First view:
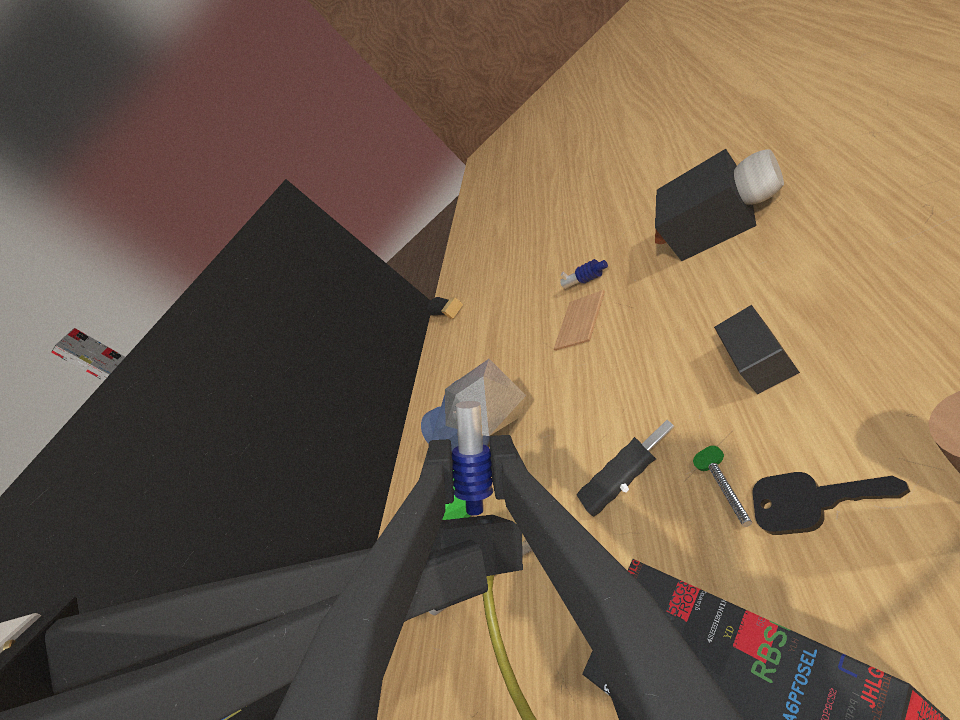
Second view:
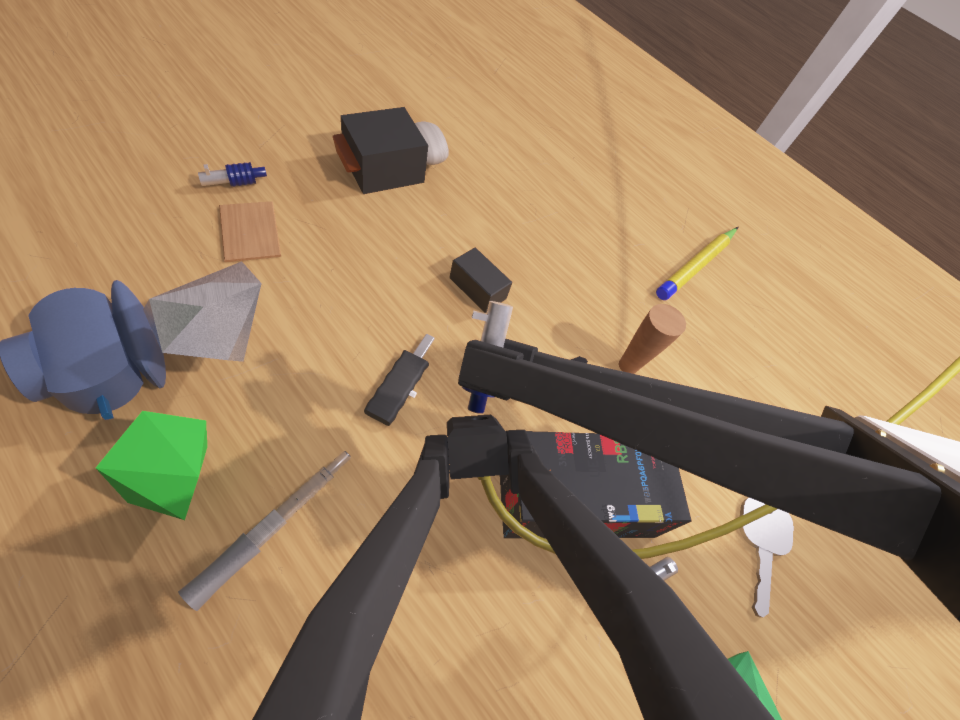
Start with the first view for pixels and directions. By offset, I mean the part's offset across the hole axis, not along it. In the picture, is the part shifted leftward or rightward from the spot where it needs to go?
It's shifted leftward.
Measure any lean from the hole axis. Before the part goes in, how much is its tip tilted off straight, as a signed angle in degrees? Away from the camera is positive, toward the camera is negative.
+19°
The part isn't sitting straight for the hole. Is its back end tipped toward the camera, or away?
Toward
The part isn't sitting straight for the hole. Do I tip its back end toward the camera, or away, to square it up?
Away
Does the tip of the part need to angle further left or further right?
Further left
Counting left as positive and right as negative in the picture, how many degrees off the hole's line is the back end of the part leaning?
2°
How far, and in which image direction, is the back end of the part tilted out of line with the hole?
2° to the left
